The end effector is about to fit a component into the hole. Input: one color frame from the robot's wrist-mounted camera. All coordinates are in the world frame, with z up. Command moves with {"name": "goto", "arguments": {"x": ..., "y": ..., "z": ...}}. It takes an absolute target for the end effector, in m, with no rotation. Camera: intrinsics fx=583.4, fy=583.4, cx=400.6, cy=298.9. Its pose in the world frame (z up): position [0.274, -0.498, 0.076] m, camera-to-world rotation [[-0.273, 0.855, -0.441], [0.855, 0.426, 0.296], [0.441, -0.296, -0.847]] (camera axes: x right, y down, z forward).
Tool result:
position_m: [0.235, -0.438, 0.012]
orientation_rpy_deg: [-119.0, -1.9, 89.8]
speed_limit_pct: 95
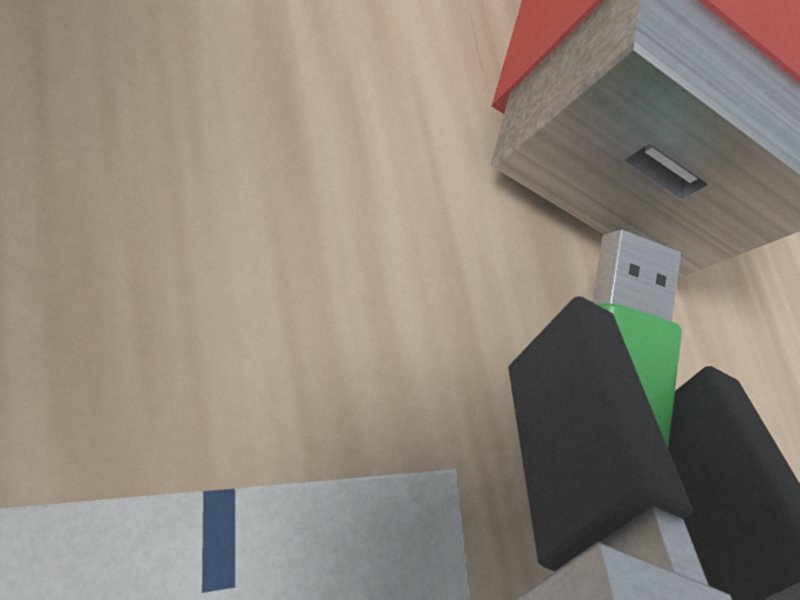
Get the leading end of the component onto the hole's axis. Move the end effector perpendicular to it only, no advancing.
{"name": "goto", "arguments": {"x": 0.235, "y": -0.441, "z": 0.018}}
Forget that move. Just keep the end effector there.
{"name": "goto", "arguments": {"x": 0.235, "y": -0.438, "z": 0.012}}
